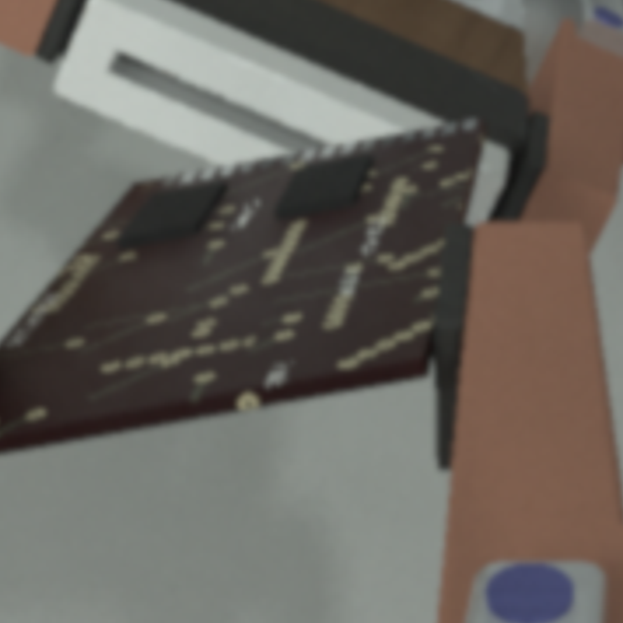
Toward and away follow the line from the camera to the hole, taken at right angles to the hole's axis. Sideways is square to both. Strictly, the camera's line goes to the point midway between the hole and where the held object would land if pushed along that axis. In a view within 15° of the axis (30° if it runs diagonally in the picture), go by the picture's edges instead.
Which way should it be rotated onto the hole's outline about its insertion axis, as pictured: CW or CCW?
CW

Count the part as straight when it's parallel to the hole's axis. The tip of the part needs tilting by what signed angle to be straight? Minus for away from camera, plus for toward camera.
+6°

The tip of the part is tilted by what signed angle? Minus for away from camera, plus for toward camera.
-6°

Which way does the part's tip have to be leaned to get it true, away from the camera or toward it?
Toward

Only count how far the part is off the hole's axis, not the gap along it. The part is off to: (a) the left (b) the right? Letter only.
b

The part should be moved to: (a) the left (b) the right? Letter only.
a

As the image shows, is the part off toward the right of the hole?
Yes

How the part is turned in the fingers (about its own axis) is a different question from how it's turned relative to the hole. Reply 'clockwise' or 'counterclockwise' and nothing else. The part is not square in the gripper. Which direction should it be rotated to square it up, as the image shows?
clockwise

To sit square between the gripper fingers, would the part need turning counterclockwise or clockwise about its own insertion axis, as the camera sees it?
Clockwise

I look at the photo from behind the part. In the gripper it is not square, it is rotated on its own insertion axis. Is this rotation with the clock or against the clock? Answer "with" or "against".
against
